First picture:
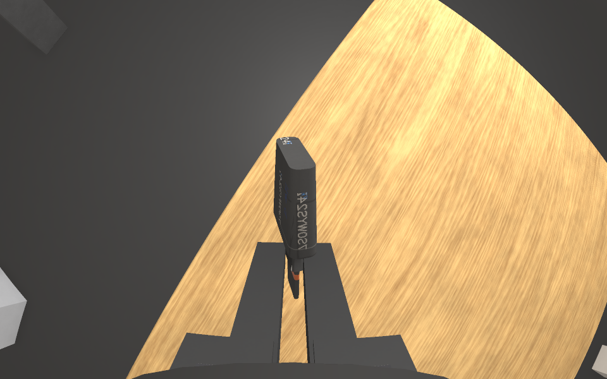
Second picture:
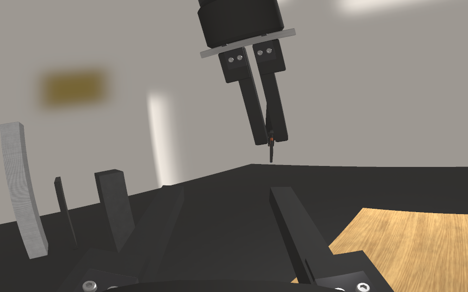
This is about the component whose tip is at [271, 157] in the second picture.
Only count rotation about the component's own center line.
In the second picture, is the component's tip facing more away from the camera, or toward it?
Toward
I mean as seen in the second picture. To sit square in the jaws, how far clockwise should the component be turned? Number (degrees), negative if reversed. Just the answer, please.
-15
